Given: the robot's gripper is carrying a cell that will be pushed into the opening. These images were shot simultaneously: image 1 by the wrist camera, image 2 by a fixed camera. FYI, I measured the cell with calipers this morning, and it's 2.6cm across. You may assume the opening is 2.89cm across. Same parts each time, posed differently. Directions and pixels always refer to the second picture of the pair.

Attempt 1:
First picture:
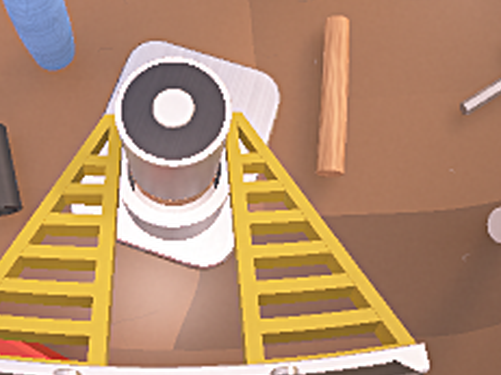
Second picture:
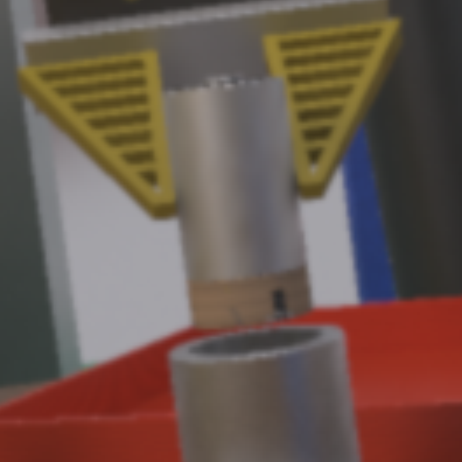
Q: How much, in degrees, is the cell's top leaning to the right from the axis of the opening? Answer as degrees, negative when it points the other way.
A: 0
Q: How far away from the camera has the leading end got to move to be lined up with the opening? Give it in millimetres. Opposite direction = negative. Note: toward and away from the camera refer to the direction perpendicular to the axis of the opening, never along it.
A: 0.0
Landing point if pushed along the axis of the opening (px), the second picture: (256, 341)
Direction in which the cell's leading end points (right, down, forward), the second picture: [0.13, 0.99, 0.05]
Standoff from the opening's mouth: 5.0 mm

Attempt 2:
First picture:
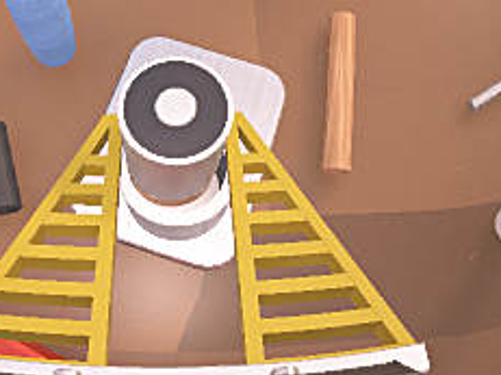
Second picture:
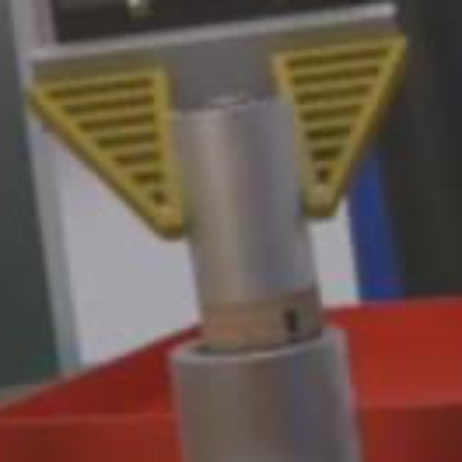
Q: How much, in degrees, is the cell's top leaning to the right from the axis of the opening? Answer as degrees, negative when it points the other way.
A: -2
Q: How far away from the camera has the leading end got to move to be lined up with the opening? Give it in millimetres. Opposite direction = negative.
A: 0.2
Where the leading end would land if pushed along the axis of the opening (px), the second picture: (265, 340)
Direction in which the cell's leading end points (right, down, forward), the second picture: [0.15, 0.99, 0.06]
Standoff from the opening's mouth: 0.5 mm

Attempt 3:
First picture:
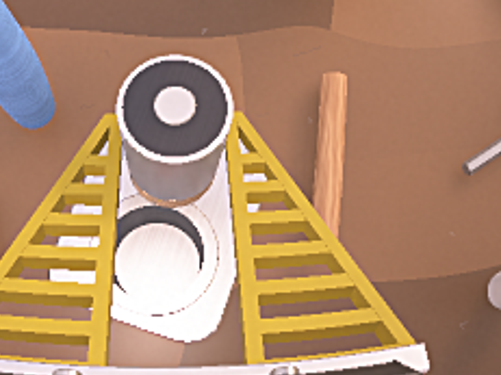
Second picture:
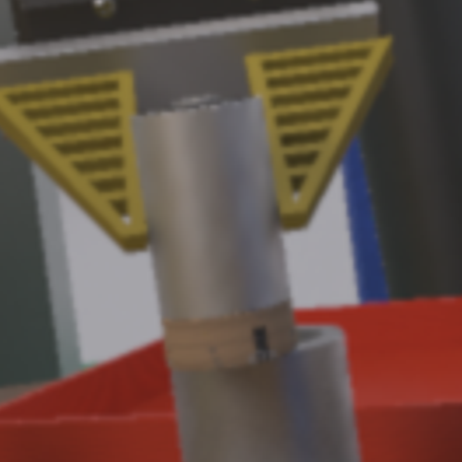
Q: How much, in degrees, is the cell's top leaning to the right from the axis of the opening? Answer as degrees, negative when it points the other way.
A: -1
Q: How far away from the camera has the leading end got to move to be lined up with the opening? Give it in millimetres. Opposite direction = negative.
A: 26.3
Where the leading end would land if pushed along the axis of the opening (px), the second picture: (234, 364)
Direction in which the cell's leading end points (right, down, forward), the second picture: [0.15, 0.99, 0.06]
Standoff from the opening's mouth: 1.6 mm

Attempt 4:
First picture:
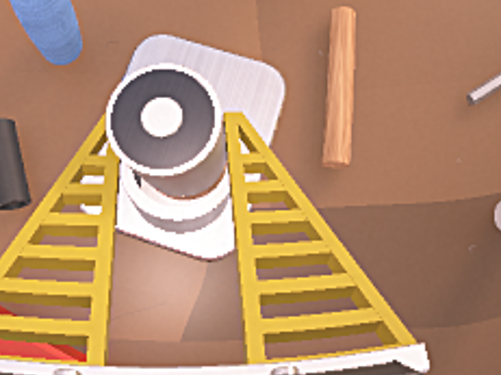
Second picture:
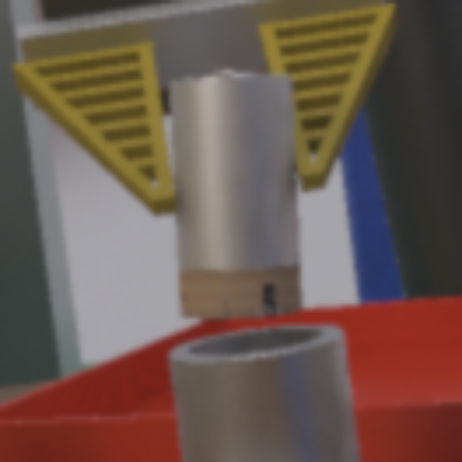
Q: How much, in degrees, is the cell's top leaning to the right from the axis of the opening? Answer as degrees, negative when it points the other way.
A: 5
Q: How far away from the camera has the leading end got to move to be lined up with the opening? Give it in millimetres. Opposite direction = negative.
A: -0.2
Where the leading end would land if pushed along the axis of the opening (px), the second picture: (245, 342)
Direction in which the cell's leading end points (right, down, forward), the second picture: [0.05, 1.00, -0.01]
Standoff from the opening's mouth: 6.1 mm
